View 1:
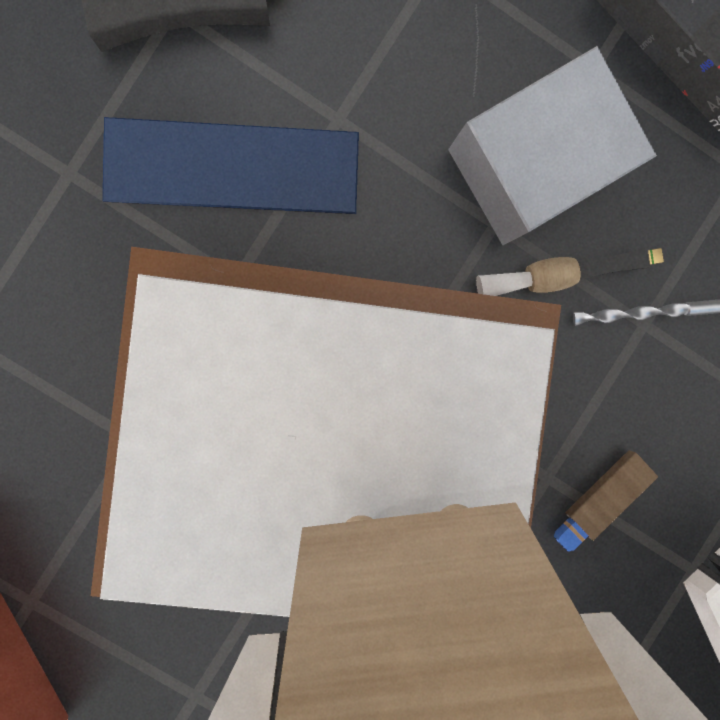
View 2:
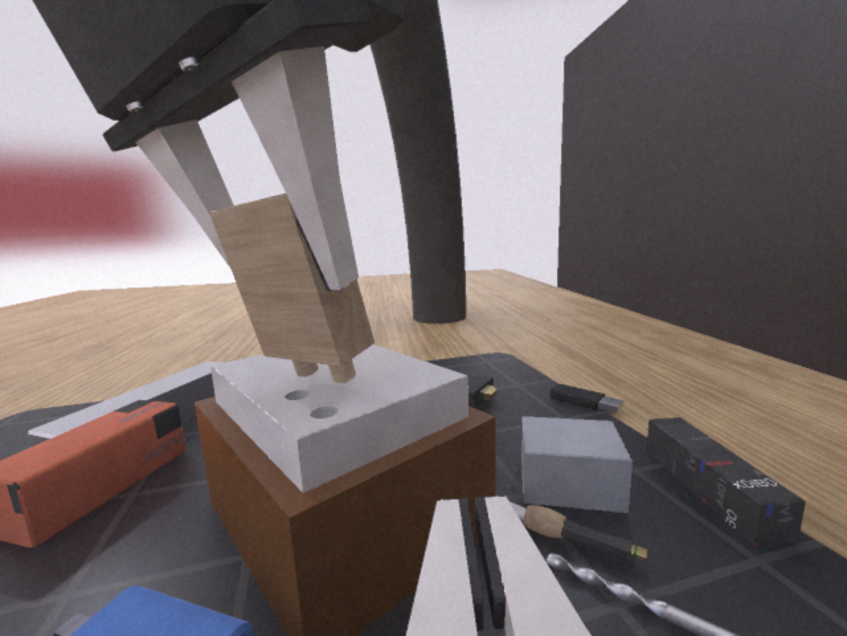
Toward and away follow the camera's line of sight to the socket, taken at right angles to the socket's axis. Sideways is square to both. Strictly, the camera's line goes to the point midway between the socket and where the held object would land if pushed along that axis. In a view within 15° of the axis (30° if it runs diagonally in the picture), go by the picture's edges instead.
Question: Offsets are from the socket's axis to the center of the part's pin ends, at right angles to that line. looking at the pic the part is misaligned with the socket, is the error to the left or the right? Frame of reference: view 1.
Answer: to the left
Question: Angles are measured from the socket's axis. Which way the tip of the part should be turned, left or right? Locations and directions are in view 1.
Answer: It should be turned to the left.
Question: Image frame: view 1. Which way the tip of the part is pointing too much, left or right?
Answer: It points too much to the right.
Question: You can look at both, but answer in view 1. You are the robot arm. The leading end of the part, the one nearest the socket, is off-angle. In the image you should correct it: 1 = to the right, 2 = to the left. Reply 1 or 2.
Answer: 2
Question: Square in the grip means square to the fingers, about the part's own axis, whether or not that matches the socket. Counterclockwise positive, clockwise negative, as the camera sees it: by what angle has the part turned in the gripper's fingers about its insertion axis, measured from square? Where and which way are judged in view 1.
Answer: 3°
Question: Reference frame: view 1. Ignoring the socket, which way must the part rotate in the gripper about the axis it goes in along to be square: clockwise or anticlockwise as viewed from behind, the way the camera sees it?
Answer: clockwise
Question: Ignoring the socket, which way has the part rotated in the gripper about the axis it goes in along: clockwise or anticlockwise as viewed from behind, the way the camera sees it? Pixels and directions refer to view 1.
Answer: anticlockwise
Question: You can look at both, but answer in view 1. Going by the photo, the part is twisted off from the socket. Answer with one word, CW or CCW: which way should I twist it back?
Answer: CW
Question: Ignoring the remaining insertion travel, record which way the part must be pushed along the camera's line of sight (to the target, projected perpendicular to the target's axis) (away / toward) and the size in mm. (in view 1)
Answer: Away, 12.3 mm
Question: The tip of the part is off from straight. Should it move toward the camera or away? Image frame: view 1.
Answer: away
